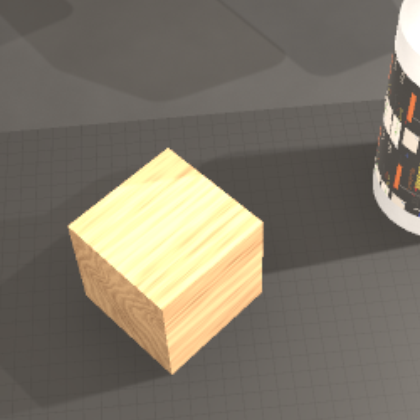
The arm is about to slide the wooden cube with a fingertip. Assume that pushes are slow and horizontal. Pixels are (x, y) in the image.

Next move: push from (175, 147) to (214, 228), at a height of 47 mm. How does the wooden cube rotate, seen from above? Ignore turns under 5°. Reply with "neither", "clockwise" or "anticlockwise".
clockwise
